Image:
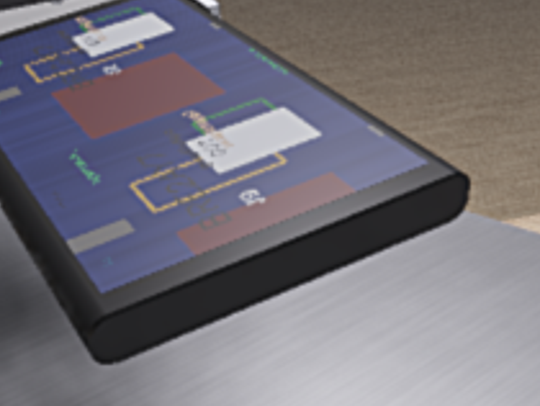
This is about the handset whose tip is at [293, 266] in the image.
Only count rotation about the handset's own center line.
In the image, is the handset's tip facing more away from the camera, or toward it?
Toward

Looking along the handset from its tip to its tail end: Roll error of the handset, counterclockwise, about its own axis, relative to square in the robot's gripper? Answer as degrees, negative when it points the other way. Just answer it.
5
